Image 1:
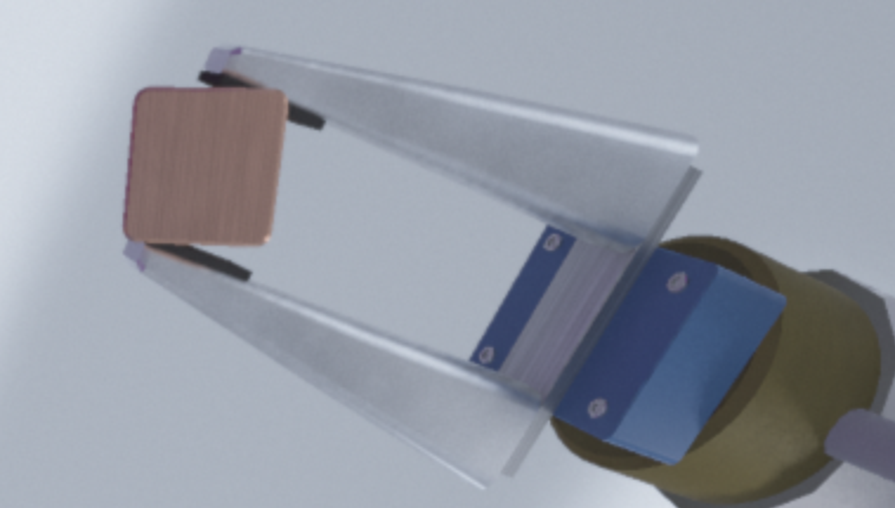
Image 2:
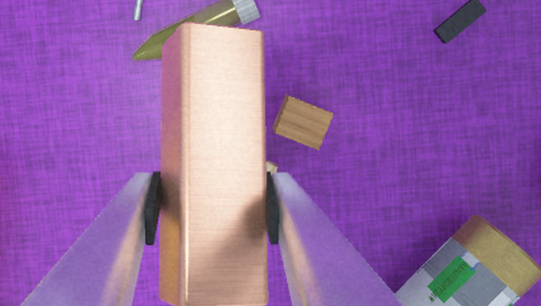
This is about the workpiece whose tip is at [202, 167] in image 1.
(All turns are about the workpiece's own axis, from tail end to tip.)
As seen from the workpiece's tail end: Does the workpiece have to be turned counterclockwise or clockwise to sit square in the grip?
Counterclockwise
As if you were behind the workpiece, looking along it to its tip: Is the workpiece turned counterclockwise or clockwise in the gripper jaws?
Clockwise
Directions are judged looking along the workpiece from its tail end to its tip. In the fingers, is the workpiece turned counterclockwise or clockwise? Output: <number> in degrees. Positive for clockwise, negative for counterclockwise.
19
